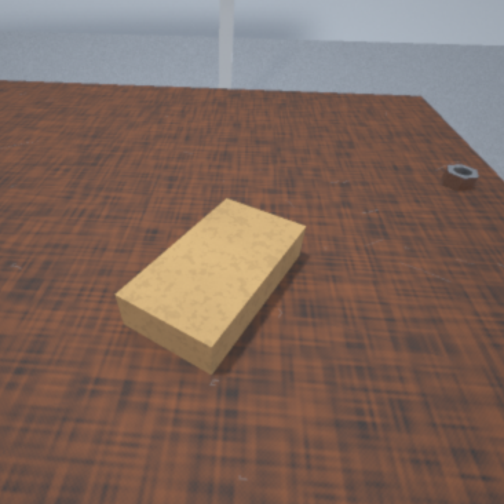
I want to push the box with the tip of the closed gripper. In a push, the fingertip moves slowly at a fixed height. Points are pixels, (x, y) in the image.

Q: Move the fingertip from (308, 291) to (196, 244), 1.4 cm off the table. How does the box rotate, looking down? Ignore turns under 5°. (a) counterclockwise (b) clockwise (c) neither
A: a
